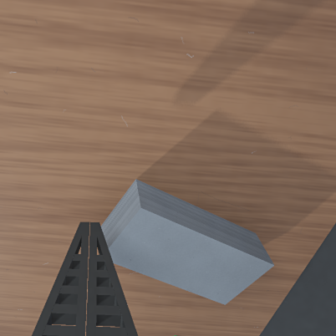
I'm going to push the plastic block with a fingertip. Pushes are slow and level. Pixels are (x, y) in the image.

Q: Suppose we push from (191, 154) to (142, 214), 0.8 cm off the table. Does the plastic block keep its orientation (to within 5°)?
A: No.
